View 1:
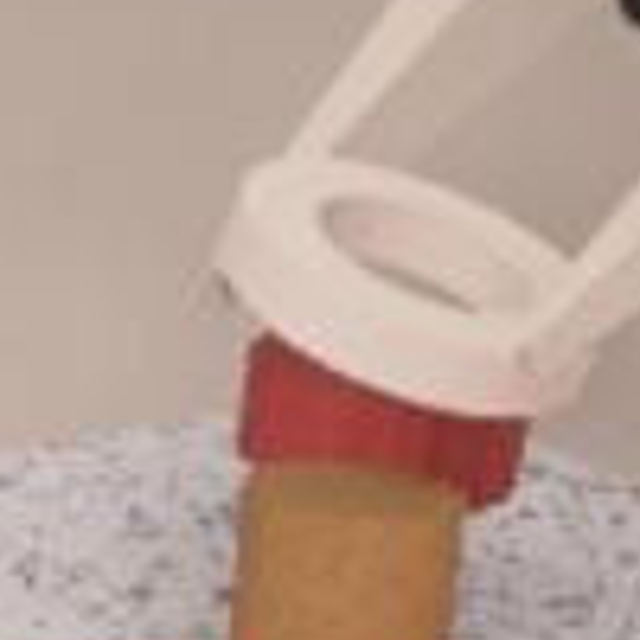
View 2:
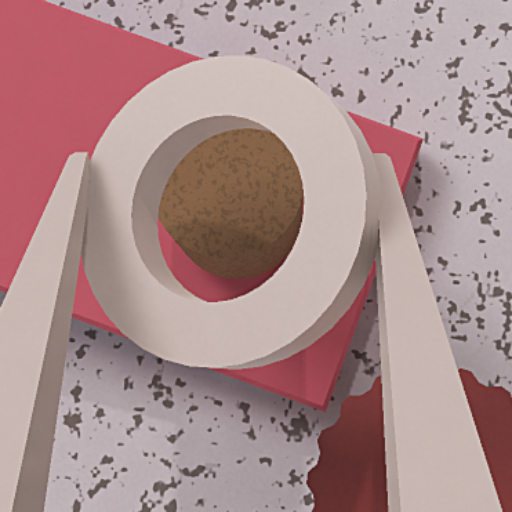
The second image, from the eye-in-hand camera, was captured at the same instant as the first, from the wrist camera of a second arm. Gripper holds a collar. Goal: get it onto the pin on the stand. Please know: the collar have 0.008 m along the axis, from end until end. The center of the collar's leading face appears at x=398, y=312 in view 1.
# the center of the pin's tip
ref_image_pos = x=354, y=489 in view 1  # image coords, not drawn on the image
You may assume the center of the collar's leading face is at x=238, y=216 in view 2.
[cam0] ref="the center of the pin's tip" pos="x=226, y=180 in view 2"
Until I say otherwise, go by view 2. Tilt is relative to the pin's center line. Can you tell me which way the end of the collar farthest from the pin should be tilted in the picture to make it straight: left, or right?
Right
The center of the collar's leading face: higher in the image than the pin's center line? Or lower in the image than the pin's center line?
Lower
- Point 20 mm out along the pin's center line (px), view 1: x=373, y=311
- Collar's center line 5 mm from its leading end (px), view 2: x=223, y=210
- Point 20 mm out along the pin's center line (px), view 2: x=218, y=155
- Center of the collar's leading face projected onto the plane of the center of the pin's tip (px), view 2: x=244, y=234
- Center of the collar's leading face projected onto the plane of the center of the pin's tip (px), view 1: x=381, y=473
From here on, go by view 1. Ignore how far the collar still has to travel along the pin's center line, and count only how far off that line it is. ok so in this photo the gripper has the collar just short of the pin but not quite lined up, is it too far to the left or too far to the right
too far to the right
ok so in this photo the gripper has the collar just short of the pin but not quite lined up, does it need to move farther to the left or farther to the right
farther to the left
